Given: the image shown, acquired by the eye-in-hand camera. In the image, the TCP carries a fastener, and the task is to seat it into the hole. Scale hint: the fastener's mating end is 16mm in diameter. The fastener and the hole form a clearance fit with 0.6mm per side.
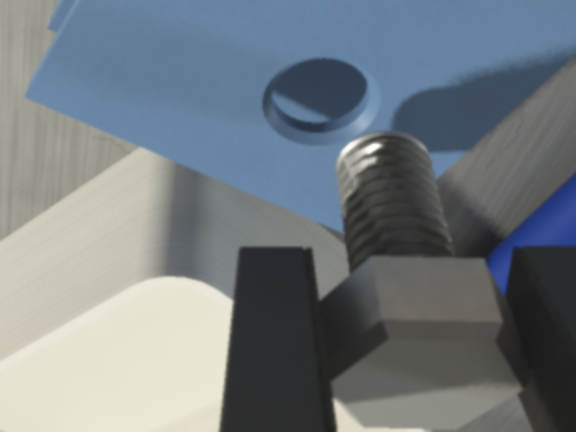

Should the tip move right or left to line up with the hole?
left
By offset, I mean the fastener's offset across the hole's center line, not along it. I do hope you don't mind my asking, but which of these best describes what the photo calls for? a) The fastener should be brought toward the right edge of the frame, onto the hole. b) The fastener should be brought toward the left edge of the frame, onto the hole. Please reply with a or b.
b
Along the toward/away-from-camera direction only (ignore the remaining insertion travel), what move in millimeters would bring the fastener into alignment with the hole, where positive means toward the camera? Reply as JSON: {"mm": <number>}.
{"mm": 6.7}
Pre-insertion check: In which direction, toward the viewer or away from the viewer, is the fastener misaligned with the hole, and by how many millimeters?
Away from the viewer, 6.7 mm
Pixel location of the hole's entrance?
[321, 103]
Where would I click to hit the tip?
[381, 161]
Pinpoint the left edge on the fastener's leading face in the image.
[339, 167]
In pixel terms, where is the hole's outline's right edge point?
[370, 95]
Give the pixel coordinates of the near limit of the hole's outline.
[313, 64]
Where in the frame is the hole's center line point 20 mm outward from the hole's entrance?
[331, 187]
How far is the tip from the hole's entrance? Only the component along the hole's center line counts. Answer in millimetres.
9.6 mm
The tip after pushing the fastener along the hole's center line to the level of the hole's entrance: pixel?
[374, 123]
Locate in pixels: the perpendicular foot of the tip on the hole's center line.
[326, 141]
